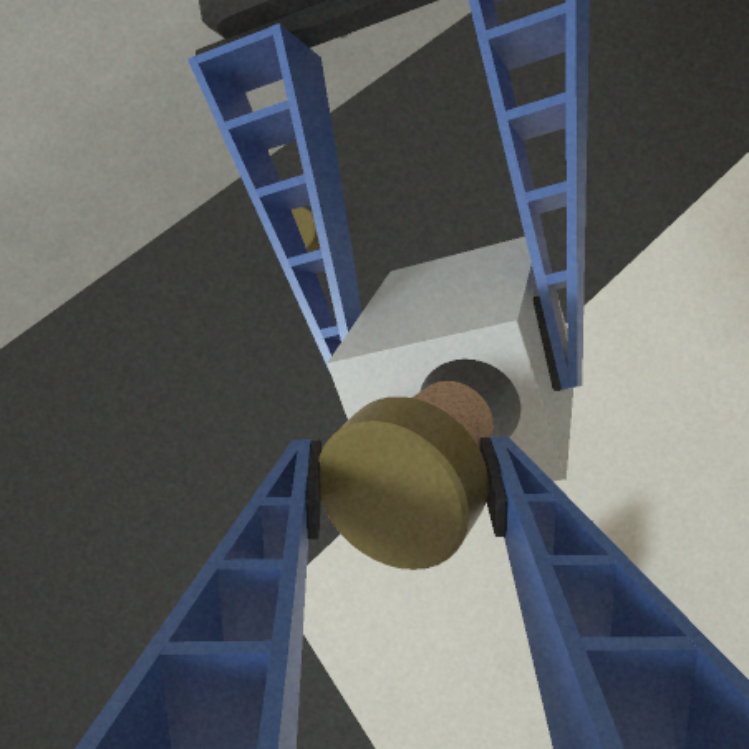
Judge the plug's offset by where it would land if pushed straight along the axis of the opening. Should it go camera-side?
Yes.
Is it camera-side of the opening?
No.
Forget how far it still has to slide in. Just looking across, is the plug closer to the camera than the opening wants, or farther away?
farther away
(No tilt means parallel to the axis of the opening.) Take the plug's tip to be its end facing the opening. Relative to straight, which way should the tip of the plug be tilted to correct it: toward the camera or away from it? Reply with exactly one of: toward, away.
away
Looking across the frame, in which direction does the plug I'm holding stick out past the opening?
To the left.
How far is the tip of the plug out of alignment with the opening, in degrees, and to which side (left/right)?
11 degrees, right
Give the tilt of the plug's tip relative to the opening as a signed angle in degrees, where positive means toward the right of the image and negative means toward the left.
+11°
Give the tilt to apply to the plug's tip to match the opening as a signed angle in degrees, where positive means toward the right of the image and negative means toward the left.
-11°
